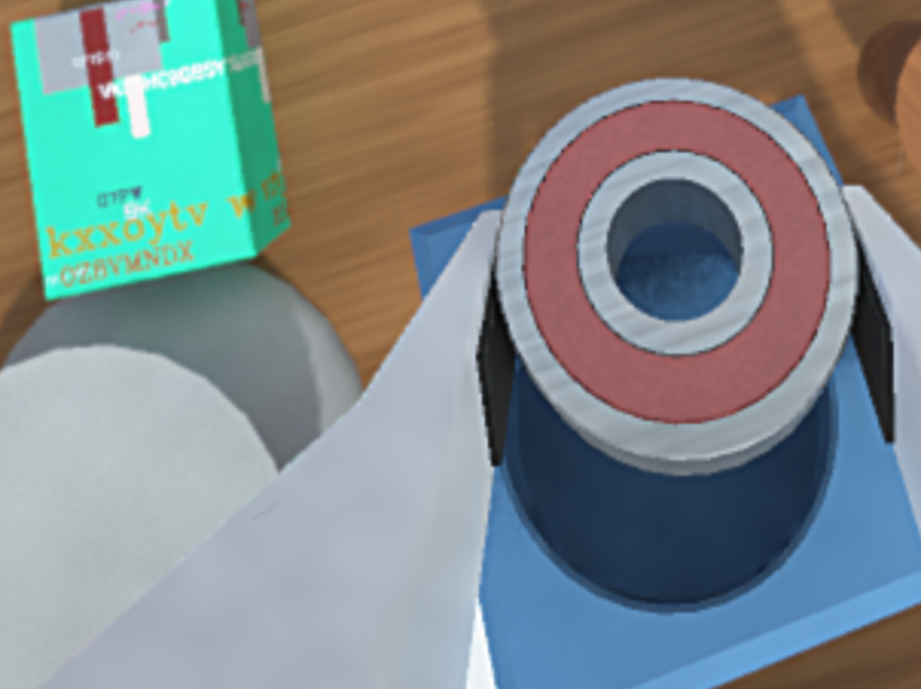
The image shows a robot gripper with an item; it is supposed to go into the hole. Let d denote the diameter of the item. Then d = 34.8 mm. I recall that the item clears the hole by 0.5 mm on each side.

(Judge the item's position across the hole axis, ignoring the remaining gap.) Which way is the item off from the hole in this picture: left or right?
right

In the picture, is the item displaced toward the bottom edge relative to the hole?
No

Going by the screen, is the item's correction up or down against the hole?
The correction is down on the screen.
